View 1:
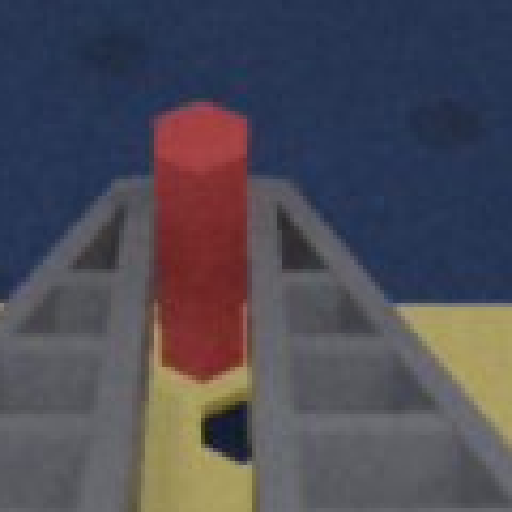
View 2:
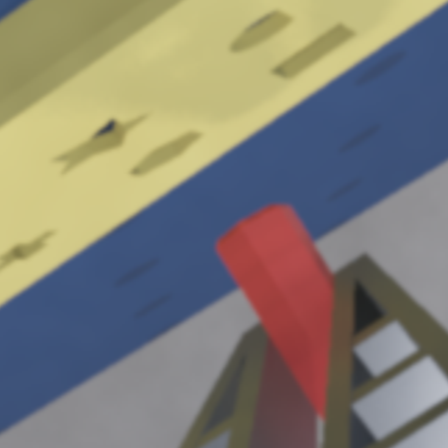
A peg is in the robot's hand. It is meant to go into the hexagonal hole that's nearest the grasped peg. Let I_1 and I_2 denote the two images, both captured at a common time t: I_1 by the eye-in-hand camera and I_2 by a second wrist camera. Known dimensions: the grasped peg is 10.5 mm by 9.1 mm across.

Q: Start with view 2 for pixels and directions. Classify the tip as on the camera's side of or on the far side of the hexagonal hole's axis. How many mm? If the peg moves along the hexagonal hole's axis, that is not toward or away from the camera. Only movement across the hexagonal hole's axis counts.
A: camera's side, 1.0 mm

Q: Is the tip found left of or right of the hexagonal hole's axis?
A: right

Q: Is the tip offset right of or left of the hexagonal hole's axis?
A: right

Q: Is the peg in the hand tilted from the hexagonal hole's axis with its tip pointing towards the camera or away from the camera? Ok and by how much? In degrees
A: 0.0 deg
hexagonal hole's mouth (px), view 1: (242,426)
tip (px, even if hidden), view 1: (203,350)
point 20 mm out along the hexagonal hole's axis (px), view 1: (243,303)
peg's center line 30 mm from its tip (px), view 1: (200,143)
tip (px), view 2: (250,222)
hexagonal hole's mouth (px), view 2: (166,153)
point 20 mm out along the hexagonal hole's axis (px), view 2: (253,294)
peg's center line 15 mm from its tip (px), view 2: (317,329)
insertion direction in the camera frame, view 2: [-0.53, -0.83, 0.18]
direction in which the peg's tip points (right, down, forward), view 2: [-0.53, -0.83, 0.18]
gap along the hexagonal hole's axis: 12.7 mm
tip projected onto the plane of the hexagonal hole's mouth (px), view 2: (194,133)
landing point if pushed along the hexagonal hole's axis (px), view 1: (204,426)
